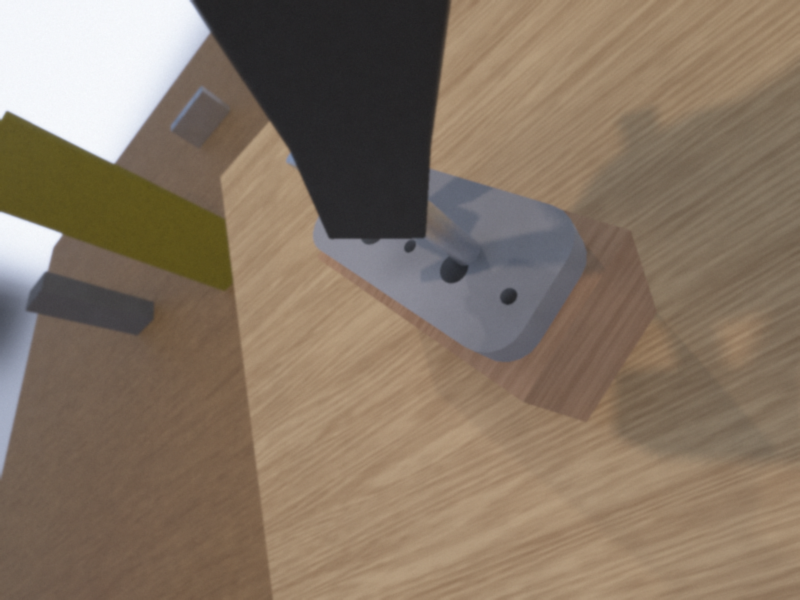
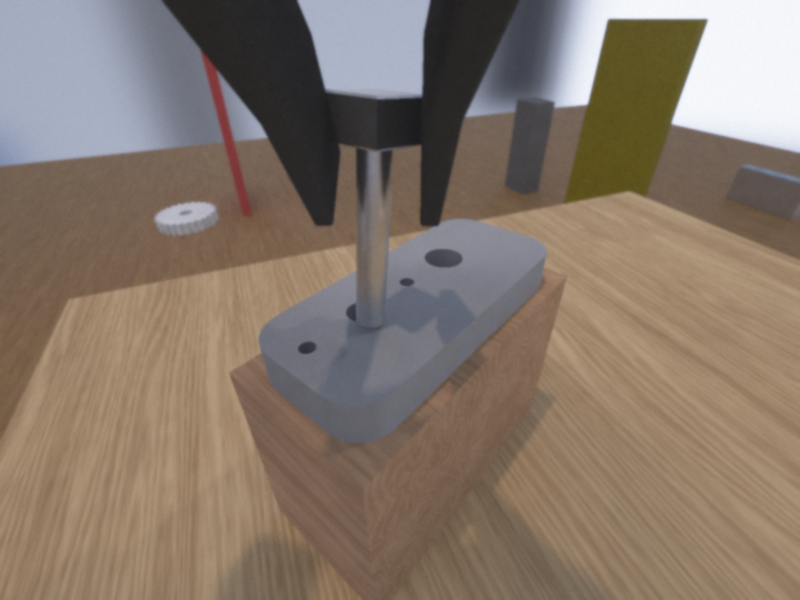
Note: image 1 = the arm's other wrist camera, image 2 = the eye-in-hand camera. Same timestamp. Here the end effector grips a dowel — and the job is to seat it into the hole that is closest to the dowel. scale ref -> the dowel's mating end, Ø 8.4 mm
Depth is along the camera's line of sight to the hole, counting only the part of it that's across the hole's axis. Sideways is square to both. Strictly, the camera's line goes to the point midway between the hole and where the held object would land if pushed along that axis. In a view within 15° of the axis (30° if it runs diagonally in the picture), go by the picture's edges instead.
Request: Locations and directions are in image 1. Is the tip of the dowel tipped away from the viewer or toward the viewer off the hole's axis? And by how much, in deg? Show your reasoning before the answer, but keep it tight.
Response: If it were straight, the dowel would be seen about 37° from end-on
It's seen about 43° from end-on
Its rear end leans 43 - 37 = 6° away from the viewer, so its tip points toward the viewer
Answer: toward, 6°

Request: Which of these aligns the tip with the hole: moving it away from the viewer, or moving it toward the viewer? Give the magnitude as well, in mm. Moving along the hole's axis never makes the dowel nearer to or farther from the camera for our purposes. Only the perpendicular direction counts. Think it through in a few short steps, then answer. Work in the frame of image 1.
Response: Image 1: tip at (467, 252), hole at (453, 268)
Image 2: tip at (370, 319), hole at (362, 311)
Let g be the gap along the axis, d the offset away from image 1's camera, and s the offset downward in image 1
s ≈ -6.2 mm
In image 1 it looks -0.3 mm out along the axis: 0.6 g + 0.8 d + 0.03 s = -0.3
In image 2 it looks 2.2 mm across the axis (right is positive): 0.85 d - 0.52 s = 2.2
Solving: g = 1.4 mm, d = -1.2 mm
Answer: away, 1.2 mm

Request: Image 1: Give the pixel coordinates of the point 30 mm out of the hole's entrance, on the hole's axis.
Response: (396, 224)

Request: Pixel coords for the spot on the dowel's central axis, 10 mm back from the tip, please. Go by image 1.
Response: (448, 237)

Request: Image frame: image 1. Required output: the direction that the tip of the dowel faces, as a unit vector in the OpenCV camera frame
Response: [0.65, 0.34, 0.68]

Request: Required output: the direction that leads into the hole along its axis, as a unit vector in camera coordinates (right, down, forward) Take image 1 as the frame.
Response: [0.58, 0.30, 0.76]

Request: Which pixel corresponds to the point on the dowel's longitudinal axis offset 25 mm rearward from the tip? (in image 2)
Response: (372, 236)

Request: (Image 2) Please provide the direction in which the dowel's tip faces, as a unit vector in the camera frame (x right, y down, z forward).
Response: [-0.05, 0.86, 0.51]

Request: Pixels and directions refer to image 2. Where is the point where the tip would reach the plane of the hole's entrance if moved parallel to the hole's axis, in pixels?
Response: (371, 323)

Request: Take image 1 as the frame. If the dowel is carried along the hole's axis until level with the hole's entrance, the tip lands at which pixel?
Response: (469, 254)

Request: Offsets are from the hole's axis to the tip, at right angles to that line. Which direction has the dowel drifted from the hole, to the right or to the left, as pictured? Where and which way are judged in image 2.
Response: It has drifted to the right.

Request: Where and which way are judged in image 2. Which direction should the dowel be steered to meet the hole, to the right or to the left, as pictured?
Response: It should be steered to the left.

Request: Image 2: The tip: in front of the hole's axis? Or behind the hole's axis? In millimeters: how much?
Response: in front, 5.9 mm

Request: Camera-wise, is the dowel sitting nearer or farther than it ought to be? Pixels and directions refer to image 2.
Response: nearer
